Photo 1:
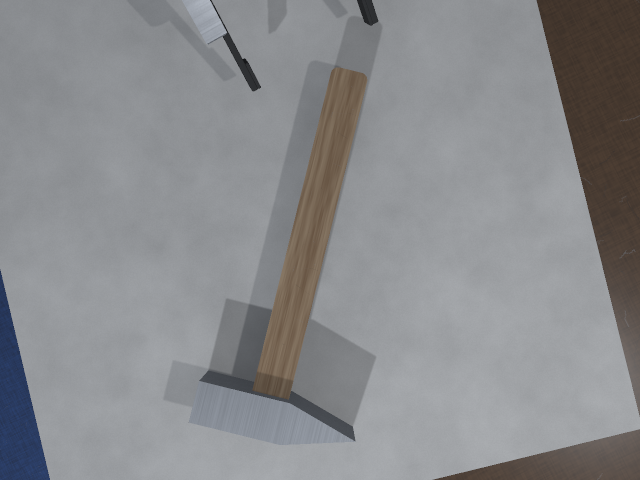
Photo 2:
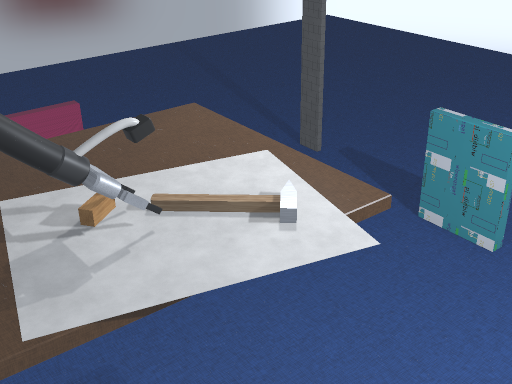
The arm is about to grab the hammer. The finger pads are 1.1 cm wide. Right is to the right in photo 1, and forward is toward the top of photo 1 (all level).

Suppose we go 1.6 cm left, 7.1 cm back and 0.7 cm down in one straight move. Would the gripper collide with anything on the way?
Yes
